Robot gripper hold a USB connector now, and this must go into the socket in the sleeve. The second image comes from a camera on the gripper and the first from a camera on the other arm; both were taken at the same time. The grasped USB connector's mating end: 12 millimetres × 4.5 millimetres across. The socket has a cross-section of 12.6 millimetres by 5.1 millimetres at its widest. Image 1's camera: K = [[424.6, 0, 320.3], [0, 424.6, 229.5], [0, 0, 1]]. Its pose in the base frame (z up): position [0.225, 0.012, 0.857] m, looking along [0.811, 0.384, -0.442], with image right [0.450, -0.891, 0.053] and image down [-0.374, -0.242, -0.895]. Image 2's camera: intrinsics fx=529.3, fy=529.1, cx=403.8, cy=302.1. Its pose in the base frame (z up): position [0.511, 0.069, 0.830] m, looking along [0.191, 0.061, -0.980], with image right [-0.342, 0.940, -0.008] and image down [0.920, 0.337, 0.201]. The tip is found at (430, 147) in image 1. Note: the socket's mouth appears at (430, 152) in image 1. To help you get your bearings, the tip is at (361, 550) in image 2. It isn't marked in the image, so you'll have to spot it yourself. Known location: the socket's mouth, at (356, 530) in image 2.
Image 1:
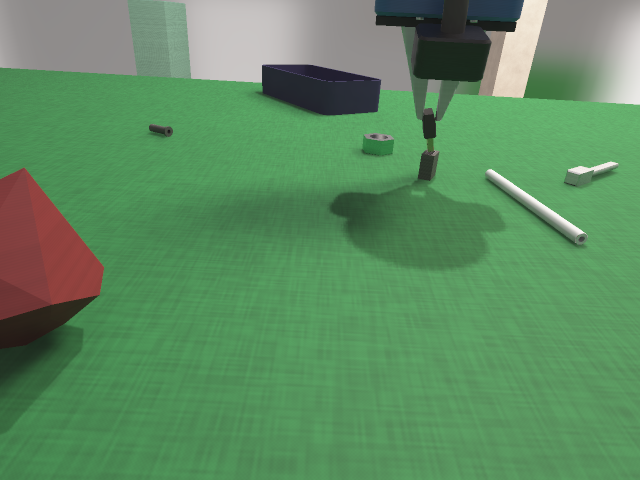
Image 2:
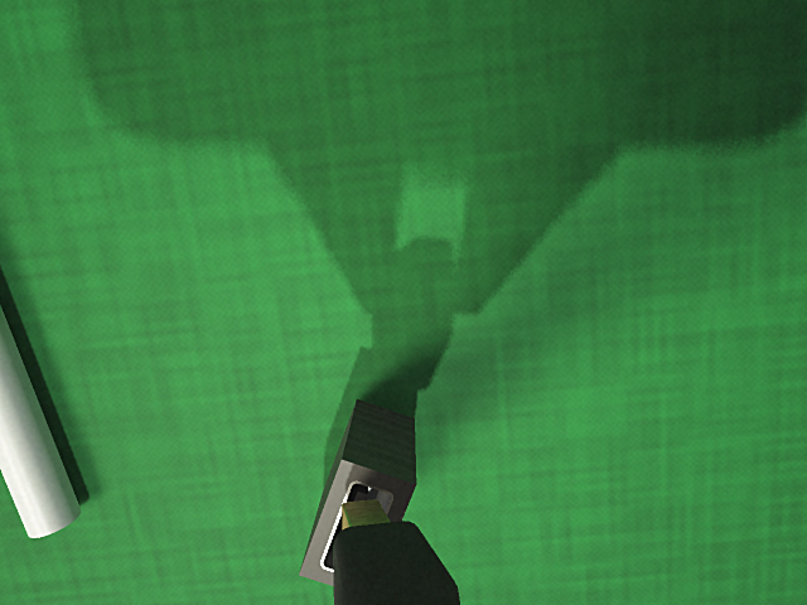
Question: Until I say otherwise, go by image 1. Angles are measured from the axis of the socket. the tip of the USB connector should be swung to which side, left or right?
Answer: left
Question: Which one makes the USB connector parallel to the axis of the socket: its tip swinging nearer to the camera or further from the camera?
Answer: nearer
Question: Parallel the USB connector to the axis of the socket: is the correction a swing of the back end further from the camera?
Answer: yes
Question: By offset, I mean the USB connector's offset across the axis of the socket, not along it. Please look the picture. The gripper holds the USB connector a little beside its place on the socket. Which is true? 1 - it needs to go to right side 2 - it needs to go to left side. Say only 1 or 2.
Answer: 1
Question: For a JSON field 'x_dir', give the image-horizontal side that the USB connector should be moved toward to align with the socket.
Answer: right
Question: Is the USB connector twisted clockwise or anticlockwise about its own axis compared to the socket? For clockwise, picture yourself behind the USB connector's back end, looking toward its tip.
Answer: anticlockwise
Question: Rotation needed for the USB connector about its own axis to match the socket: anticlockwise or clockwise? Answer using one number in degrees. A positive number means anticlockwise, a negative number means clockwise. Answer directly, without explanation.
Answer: -20
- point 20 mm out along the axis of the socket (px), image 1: (435, 126)
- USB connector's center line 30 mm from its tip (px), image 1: (428, 111)
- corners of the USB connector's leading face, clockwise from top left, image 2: (341, 501), (378, 498), (380, 598), (343, 604)
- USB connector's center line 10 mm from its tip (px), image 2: (375, 589)
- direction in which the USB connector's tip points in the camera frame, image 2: [-0.22, 0.05, 0.97]
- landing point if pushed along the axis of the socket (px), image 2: (363, 533)
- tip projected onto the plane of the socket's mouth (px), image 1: (429, 152)
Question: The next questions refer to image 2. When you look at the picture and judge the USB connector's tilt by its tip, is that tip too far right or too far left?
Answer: The tip is too far left.
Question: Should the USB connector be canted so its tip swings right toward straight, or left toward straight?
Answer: Right
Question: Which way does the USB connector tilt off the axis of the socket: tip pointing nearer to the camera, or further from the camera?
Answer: further
